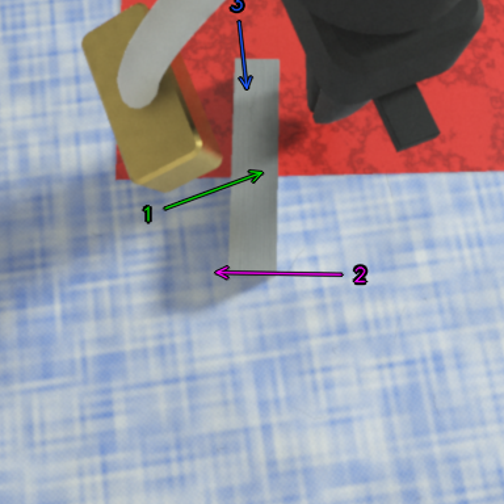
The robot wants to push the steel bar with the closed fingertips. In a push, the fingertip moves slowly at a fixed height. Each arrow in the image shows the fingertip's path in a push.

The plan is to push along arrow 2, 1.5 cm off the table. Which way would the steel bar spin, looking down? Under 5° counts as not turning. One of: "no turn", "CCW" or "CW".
CW
